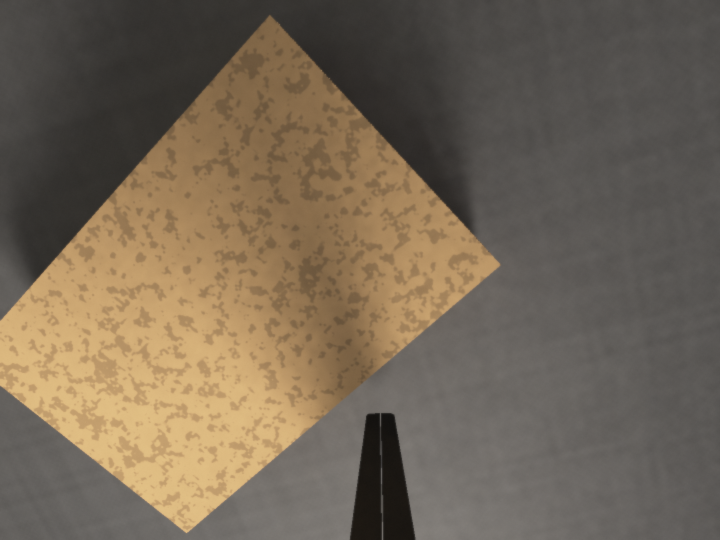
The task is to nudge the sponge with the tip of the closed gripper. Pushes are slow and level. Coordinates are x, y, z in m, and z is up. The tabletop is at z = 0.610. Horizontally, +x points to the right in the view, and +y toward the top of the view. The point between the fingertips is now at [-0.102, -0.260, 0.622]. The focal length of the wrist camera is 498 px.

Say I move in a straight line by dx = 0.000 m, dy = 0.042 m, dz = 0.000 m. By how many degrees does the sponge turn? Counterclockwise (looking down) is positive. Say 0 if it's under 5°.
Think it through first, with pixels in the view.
The push goes from [380, 423] to [381, 272].
In the view, it goes mostly up.
The center of mass is at [238, 293]. Projected to the push's height, it's at [241, 290].
The push's line passes right of the center of mass.
Pushing up, right of the center of mass, turns it counterclockwise.
Answer: 17

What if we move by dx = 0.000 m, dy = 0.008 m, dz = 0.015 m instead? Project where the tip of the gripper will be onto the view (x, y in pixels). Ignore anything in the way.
[381, 429]

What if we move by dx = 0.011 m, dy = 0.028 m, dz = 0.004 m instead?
[428, 333]
